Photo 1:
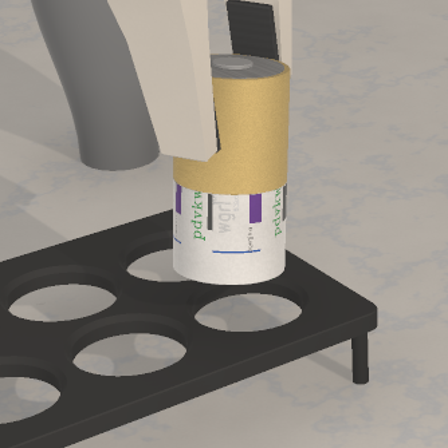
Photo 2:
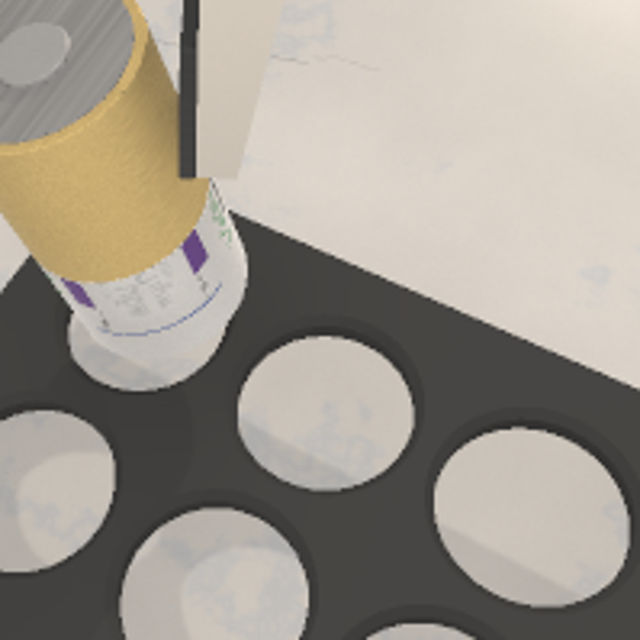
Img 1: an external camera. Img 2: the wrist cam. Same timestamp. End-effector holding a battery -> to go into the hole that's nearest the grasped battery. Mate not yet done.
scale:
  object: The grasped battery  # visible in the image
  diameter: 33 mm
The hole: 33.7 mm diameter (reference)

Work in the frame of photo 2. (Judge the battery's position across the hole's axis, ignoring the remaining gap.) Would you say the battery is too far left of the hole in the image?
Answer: No

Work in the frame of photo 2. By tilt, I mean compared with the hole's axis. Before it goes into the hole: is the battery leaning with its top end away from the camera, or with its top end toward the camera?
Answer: away

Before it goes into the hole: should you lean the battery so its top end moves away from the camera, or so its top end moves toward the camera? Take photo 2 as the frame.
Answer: toward

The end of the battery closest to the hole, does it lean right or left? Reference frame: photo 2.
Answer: It leans right.

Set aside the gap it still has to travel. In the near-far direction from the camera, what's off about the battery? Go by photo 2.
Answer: It's too near the camera.
